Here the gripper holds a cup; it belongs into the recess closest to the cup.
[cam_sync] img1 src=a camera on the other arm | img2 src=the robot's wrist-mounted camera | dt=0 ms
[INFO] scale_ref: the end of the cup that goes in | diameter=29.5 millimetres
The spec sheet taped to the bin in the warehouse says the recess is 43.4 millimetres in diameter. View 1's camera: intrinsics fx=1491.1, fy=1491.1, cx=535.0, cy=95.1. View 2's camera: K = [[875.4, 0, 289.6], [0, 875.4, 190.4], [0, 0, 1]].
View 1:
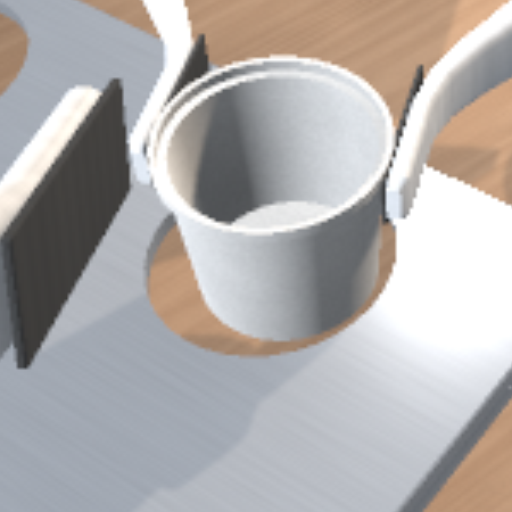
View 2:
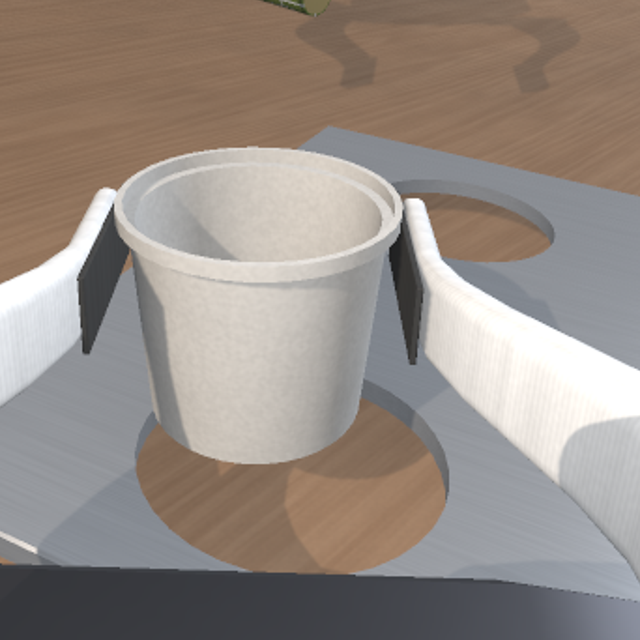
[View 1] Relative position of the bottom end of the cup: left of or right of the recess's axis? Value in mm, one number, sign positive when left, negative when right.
-2

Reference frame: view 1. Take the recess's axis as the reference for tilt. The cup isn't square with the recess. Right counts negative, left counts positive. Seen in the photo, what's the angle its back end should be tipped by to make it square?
3°

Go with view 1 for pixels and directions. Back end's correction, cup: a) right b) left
b

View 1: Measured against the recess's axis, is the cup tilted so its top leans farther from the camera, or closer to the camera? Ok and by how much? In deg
Closer, 1°

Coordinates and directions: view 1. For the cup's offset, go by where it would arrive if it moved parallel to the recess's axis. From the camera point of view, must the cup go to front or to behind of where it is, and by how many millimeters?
To behind, 8 mm
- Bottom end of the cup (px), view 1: (289, 268)
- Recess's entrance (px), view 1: (271, 252)
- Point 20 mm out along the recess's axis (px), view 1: (253, 173)
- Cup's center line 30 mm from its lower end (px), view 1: (272, 143)
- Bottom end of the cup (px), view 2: (256, 393)
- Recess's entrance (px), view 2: (293, 452)
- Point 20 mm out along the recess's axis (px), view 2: (306, 329)
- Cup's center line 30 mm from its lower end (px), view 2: (259, 203)
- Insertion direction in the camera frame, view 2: [-0.08, 0.91, 0.40]
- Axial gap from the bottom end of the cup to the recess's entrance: 5 mm
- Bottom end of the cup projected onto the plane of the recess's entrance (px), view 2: (254, 419)
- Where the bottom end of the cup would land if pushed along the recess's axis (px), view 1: (293, 285)
